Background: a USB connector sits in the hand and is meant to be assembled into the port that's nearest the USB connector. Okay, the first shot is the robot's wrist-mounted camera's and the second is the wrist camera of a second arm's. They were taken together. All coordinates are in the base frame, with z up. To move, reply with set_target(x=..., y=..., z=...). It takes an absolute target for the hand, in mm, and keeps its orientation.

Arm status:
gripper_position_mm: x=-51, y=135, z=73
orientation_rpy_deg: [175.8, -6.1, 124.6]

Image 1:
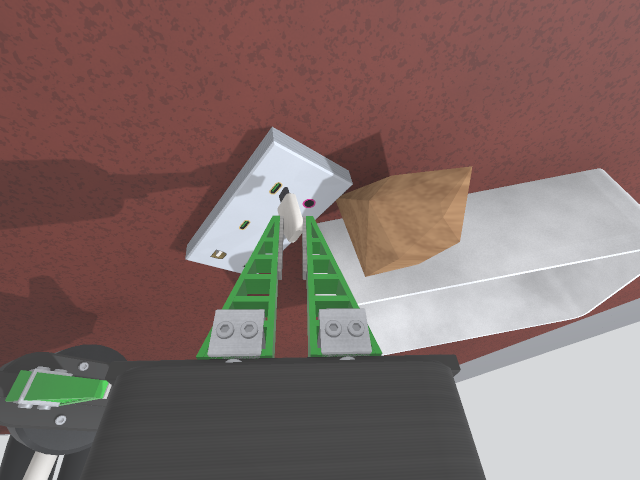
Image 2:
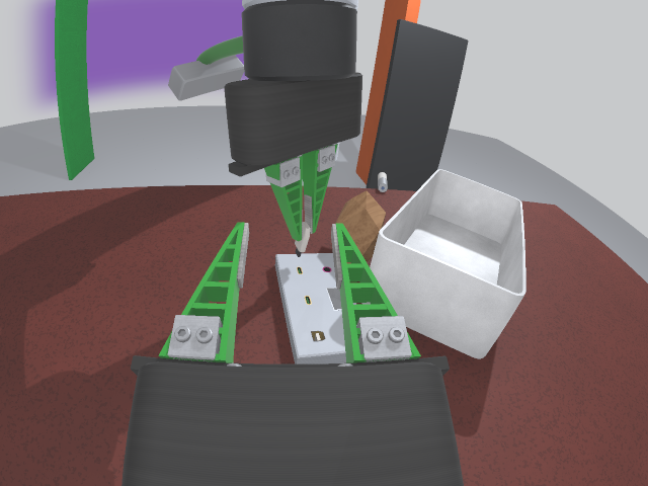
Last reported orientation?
[175.8, -6.1, 124.6]

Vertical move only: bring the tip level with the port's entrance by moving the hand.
set_target(x=-51, y=135, z=62)
